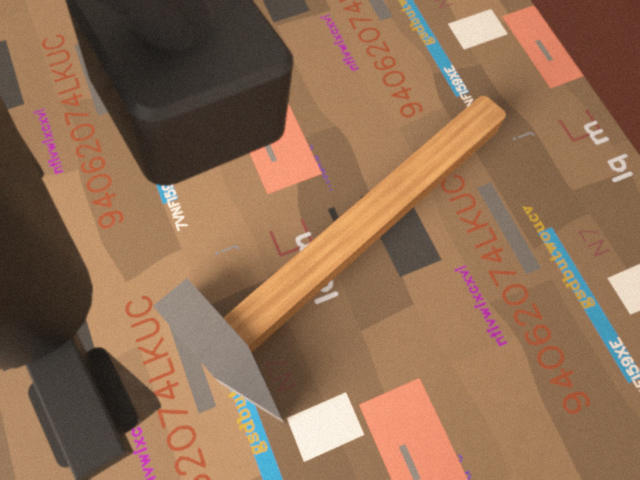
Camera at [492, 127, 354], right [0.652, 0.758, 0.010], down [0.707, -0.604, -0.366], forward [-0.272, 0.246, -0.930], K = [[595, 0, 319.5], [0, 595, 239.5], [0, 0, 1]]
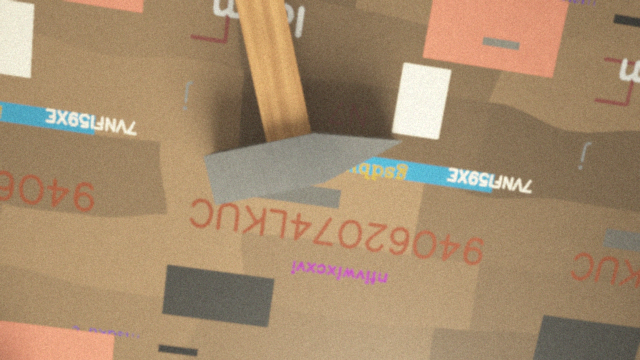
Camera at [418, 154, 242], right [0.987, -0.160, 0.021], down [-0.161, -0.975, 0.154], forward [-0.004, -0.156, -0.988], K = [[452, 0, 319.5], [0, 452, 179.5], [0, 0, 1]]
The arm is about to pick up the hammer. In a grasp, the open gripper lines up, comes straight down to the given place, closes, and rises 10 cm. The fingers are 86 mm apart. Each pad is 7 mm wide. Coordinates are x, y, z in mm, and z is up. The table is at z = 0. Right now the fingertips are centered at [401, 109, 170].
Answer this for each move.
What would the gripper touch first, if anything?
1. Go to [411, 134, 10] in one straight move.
The hammer
